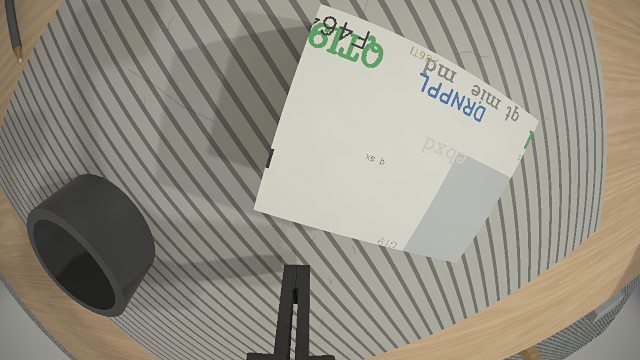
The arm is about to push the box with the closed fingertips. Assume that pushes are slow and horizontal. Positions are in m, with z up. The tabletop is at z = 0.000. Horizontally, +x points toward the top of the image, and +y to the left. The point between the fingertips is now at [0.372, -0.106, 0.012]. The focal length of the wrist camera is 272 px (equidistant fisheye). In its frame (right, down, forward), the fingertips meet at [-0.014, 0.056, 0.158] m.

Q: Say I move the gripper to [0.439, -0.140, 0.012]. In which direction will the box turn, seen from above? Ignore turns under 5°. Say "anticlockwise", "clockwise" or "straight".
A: straight
